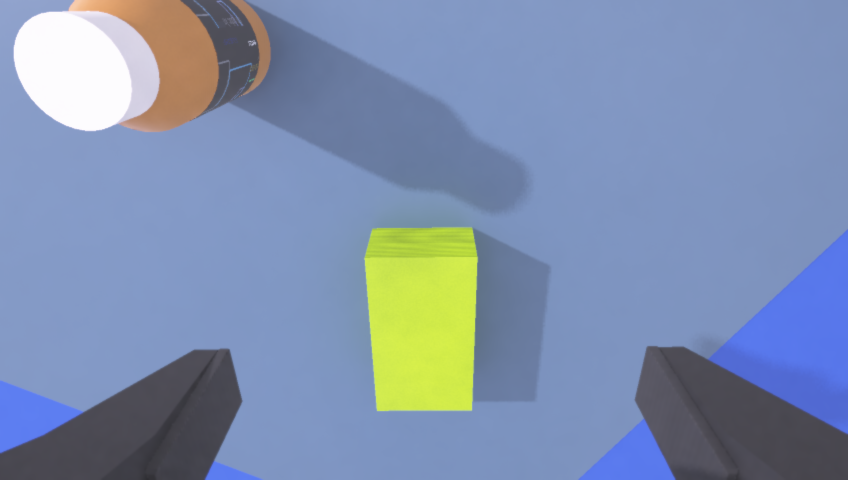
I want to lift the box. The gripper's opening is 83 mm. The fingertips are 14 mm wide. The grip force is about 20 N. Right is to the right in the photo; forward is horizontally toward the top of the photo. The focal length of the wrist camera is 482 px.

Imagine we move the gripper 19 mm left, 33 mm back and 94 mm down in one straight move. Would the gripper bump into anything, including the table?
No.

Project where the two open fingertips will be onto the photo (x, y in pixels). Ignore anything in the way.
(287, 278) and (488, 277)

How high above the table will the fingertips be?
45 mm
